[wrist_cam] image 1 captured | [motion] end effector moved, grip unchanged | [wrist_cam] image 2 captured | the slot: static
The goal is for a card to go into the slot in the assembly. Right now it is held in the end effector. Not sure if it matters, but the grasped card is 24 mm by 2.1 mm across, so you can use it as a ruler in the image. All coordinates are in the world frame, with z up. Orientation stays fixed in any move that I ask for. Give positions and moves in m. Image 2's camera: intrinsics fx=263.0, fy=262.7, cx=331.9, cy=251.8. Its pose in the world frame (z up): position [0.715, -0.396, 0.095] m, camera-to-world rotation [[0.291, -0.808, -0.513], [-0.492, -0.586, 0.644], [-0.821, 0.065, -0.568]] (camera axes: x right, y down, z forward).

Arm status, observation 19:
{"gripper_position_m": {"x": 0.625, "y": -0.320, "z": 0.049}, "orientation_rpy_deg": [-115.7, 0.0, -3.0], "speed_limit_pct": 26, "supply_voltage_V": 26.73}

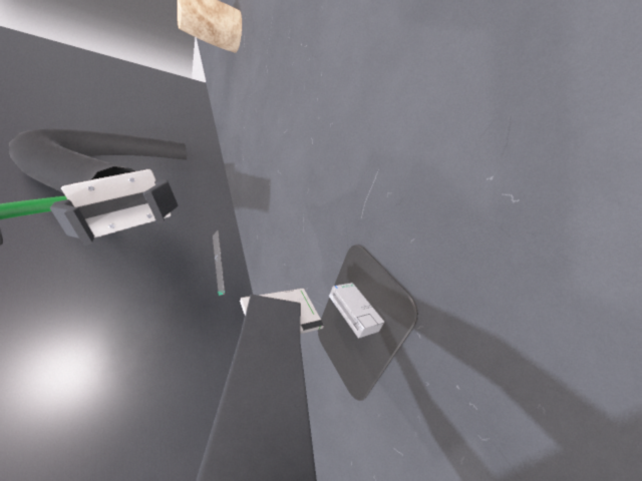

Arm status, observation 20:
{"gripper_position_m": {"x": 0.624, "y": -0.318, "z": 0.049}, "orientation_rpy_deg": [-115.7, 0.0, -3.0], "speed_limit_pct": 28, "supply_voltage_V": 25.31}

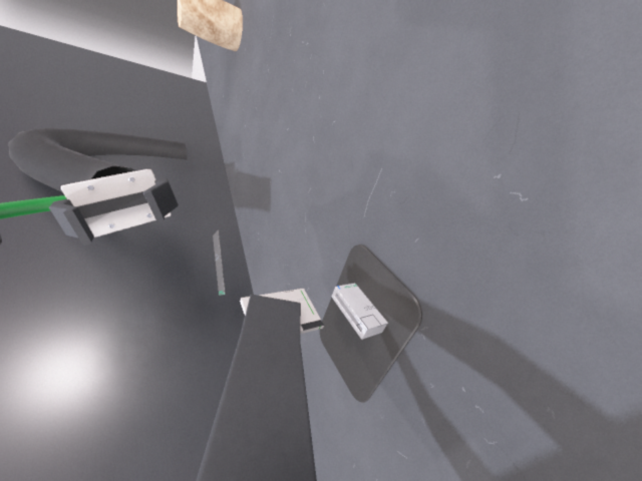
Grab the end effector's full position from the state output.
{"x": 0.624, "y": -0.318, "z": 0.049}
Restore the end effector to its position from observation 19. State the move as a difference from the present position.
{"x": 0.001, "y": -0.002, "z": 0.000}
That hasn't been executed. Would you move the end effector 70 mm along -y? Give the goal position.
{"x": 0.624, "y": -0.388, "z": 0.049}
